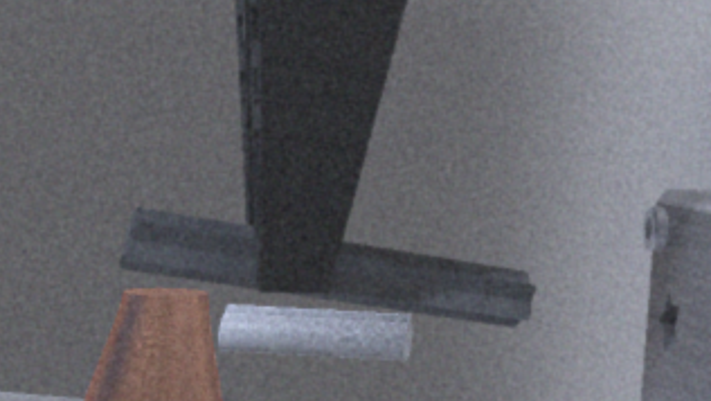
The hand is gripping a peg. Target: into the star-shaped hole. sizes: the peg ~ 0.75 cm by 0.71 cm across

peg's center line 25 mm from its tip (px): x=342, y=271
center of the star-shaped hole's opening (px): x=669, y=323
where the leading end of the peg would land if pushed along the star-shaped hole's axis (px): x=670, y=303
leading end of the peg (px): x=527, y=300
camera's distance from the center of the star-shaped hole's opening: 25.0 cm
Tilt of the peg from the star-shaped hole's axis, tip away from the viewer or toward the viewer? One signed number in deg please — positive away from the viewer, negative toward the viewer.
6
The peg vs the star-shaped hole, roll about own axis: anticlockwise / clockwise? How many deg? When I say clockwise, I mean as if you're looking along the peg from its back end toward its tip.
anticlockwise, 1°
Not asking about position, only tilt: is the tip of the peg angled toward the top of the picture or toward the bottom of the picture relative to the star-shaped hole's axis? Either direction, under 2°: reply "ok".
down
